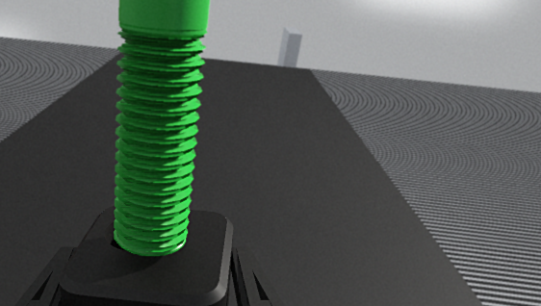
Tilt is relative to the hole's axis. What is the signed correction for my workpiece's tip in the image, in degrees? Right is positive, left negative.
5°
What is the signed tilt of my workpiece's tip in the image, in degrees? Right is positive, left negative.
-5°
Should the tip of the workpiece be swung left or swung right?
It should be swung right.
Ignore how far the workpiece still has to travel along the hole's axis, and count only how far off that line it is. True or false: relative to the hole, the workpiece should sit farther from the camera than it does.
True
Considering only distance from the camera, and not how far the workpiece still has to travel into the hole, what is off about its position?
It is too close to the camera
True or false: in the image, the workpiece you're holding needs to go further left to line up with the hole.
True
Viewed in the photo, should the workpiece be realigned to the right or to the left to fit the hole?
Left
